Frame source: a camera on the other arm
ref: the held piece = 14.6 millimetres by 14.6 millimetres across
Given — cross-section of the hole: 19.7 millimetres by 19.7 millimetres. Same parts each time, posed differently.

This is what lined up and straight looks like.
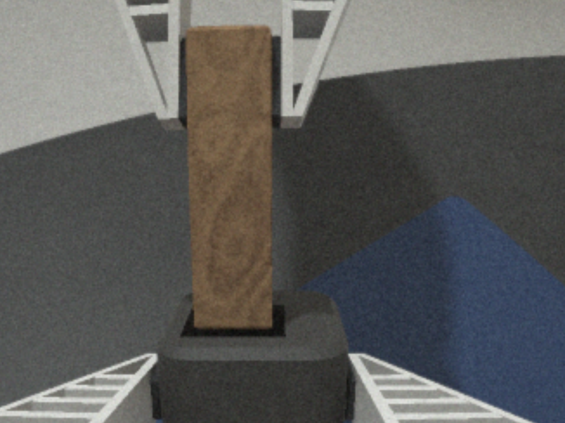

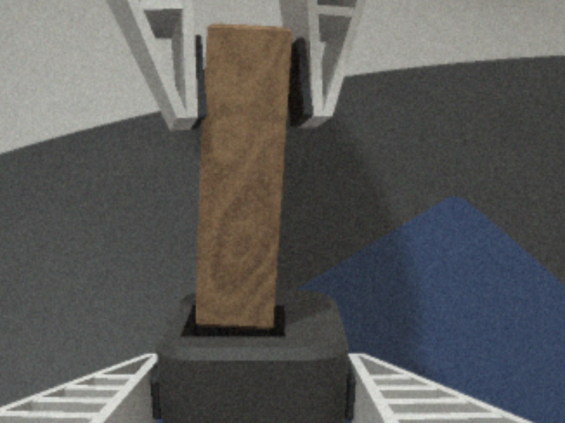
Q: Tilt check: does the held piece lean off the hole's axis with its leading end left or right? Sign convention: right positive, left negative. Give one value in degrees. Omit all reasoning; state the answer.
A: -3.6

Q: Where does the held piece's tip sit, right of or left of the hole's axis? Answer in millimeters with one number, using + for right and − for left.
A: 0.0
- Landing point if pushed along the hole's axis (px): [235, 319]

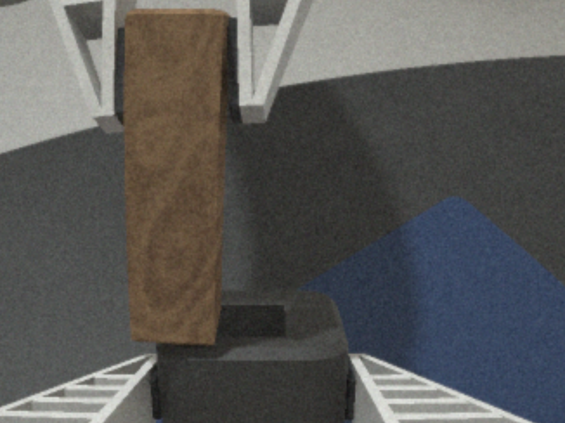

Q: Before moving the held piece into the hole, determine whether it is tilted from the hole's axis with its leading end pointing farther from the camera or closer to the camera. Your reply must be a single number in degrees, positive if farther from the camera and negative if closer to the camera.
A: 7.6

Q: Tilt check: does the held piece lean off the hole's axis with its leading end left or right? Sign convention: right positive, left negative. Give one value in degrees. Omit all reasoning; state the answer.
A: -2.5

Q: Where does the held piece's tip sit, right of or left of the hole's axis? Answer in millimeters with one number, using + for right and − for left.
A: -11.0
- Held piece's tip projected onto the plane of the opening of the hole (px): [178, 338]

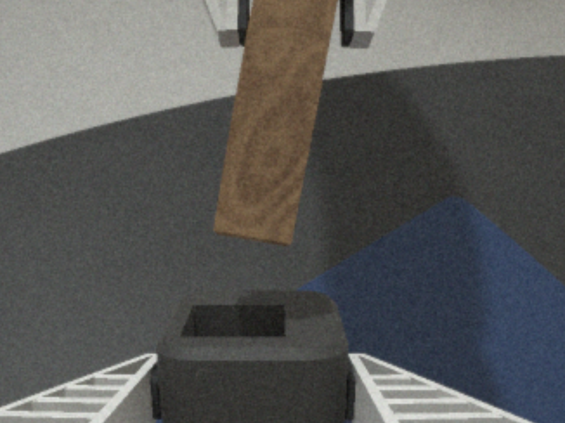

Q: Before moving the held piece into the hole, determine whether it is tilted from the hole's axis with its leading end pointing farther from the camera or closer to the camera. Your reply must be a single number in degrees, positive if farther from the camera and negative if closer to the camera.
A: 1.3

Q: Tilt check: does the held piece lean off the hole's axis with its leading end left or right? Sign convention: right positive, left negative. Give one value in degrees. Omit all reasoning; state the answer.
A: -10.1

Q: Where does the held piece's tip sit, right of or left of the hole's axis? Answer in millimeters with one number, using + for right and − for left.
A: 3.7
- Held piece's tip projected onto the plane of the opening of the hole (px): [254, 315]

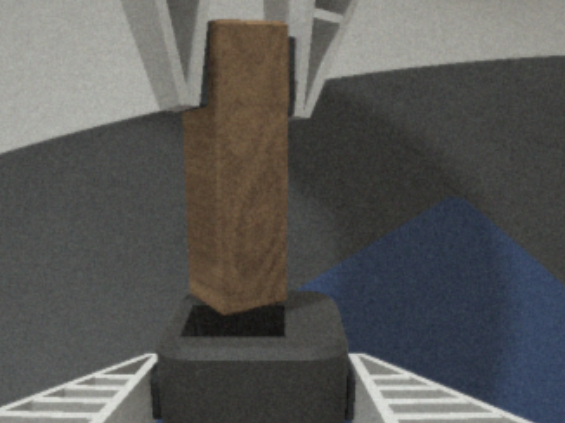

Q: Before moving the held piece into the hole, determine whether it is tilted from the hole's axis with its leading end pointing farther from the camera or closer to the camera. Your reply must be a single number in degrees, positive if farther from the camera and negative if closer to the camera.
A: 4.6

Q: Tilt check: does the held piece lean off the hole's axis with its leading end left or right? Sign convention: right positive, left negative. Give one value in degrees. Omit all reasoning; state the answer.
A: 0.1

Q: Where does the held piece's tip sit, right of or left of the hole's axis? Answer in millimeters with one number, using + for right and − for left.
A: 0.5
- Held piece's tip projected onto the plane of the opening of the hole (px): [237, 310]

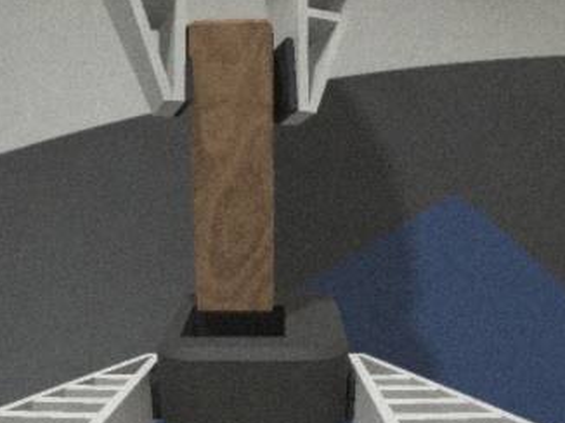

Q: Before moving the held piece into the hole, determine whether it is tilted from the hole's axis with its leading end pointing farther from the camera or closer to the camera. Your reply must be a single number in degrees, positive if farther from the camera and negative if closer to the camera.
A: 1.4

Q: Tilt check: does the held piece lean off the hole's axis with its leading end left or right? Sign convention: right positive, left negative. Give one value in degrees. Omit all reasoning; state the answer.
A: 0.2

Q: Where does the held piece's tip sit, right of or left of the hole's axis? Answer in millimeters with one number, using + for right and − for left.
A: 0.5
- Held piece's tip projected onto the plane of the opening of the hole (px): [237, 312]
